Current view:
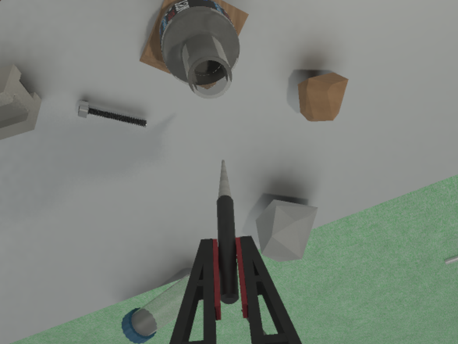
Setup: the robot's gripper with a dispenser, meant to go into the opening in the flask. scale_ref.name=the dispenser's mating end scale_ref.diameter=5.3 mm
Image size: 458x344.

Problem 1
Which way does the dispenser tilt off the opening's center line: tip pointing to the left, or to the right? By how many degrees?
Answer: 9 deg right

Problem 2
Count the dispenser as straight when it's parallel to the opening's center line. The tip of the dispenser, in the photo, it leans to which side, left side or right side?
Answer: right

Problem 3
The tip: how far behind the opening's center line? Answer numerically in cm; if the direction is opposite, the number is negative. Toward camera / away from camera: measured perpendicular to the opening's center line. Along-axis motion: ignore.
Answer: 3.15

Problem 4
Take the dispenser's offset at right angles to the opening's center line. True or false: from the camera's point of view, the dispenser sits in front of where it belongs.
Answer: False

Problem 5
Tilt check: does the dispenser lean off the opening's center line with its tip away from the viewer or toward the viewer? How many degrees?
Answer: 9 deg toward
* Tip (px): (223, 160)
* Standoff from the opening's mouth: 0.62 cm
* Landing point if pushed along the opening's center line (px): (220, 152)
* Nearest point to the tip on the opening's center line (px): (212, 85)
